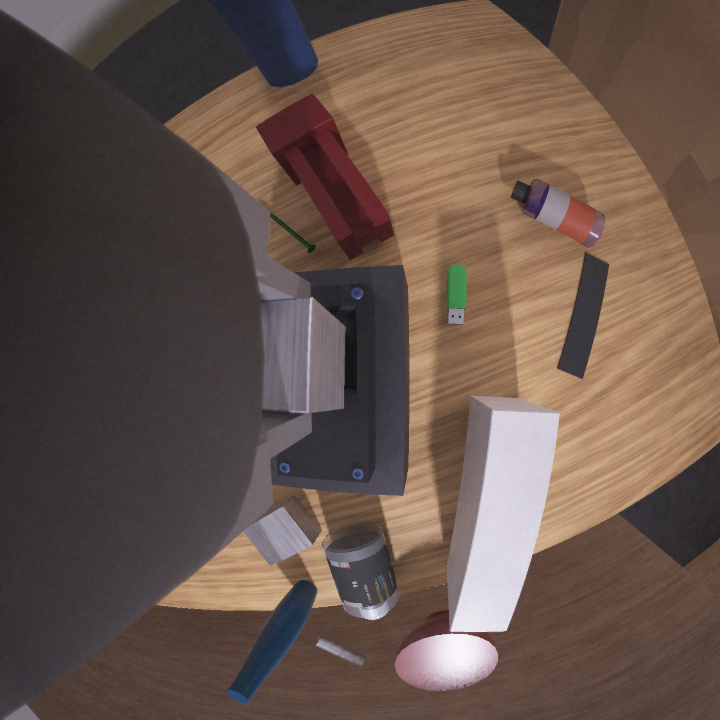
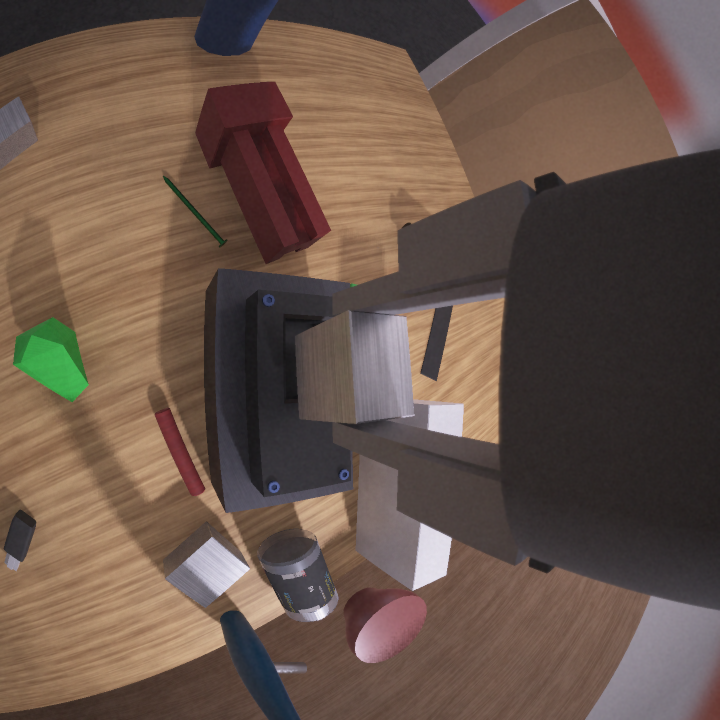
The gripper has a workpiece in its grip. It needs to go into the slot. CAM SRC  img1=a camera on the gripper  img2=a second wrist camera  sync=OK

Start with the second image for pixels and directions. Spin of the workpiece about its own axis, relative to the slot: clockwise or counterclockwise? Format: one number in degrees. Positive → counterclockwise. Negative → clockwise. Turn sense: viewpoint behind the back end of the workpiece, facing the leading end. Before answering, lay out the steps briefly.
Across its leading end, its midline runs from (319, 338) to (323, 415)
Matched to the slot, that would run from (319, 338) to (323, 415)
So it's rolled about 0°
So: 0
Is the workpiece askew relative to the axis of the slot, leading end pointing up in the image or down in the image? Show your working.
Leading end at (321, 376)
50 mm back along its center line: (380, 366)
If it were straight, that would be at (380, 378)
The difference has a component of 12.2 px up in the image
At about 2.63 px/mm, that's 12.2 / 2.63 = 4.6 mm
Its back end leans asin(4.6 / 50) = 5° that way, so its leading end points down in the image
So: down
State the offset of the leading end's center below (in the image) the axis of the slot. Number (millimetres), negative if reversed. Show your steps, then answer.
Leading end at (321, 376), slot at (312, 358)
Gap along the axis ≈ 11.6 mm
Pushed straight in, it lands at (311, 376)
Its miss has a component of 17.8 px down in the image
Scale that way ≈ 1.85 px/mm
Offset = 17.8 / 1.85 = 9.6 mm
So: 9.6
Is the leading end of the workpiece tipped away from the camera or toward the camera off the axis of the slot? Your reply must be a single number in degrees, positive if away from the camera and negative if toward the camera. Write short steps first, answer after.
Leading end at (321, 376)
50 mm back along its center line: (380, 366)
If it were straight, that would be at (380, 378)
The difference has a component of 0.6 px away from the camera
At about 2.1 px/mm, that's 0.6 / 2.1 = 0.3 mm
Its back end leans asin(0.3 / 50) = 0° that way
So: 0
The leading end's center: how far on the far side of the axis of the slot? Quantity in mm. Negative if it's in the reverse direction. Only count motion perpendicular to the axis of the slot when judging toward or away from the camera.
-0.8
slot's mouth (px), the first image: (326, 349)
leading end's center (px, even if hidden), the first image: (318, 367)
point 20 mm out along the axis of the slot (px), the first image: (313, 347)
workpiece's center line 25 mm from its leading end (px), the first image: (300, 362)
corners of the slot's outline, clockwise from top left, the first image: (300, 311), (353, 308), (353, 389), (300, 388)
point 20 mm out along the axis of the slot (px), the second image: (330, 357)
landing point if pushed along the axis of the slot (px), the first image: (324, 367)
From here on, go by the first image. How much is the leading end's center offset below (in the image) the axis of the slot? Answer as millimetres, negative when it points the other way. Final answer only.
9.6
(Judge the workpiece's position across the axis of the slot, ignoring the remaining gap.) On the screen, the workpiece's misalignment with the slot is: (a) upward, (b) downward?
(b) downward
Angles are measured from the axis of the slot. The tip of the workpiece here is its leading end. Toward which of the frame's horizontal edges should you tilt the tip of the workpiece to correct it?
Toward the top edge
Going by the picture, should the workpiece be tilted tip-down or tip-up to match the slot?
tip-up
